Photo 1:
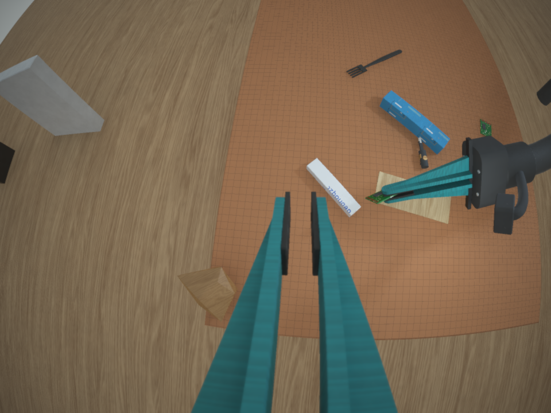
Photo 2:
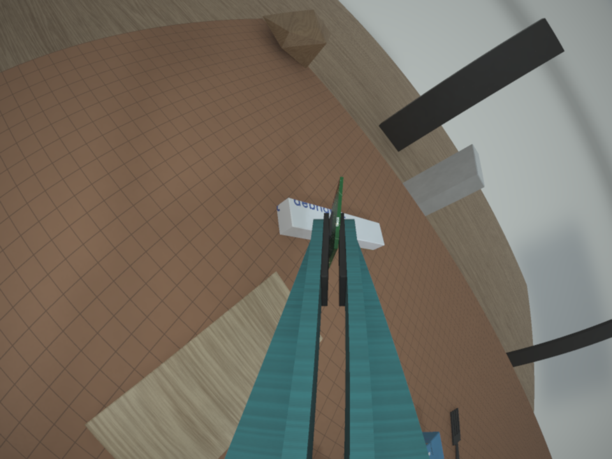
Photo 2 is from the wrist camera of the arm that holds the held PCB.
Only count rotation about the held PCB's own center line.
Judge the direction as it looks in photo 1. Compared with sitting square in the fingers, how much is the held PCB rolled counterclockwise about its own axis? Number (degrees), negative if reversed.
9
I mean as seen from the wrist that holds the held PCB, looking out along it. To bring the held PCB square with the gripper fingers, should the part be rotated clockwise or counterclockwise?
counterclockwise
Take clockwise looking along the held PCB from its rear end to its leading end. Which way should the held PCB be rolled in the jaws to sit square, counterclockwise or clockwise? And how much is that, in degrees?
counterclockwise, 9°
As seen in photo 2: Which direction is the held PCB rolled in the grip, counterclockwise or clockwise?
clockwise
